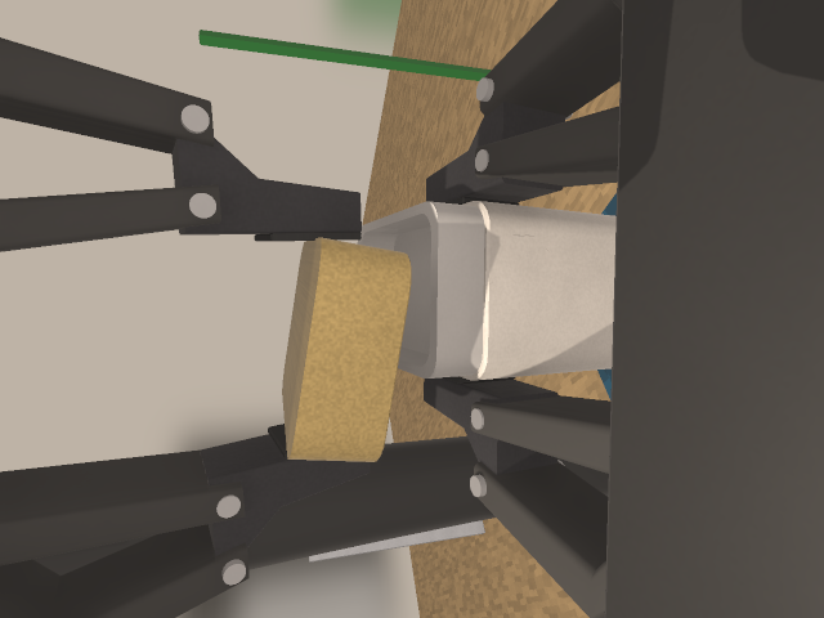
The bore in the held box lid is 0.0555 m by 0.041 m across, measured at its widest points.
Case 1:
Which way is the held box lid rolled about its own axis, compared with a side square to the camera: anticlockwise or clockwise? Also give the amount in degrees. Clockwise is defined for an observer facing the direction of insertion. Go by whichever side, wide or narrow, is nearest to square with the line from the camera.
8.9° clockwise

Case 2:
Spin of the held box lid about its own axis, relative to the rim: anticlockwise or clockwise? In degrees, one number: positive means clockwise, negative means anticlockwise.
5.0

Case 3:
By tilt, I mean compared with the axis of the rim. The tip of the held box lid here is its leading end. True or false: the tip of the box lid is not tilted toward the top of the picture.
True

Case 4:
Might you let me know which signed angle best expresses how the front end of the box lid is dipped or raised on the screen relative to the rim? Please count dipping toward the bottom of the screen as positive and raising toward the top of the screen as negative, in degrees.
+8.2°

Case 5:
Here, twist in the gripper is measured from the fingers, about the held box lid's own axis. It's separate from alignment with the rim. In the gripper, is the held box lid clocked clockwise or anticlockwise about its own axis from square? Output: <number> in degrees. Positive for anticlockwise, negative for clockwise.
1.3

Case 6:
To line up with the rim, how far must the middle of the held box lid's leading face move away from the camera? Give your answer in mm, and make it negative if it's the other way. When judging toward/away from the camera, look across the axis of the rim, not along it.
4.8

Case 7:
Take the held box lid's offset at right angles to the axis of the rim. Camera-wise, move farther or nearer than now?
Farther

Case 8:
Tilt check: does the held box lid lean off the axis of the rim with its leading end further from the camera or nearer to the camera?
Nearer

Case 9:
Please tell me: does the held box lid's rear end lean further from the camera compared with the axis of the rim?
Yes
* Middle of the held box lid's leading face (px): (368, 339)
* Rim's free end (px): (389, 290)
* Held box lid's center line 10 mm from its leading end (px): (328, 334)
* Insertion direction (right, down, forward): [0.90, -0.01, 0.43]
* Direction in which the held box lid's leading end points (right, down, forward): [0.94, 0.13, 0.31]
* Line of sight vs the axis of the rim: 67.7°
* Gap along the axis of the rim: 7.9 mm
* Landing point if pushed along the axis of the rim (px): (397, 338)
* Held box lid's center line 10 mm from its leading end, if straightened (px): (329, 340)
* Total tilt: 10.9°
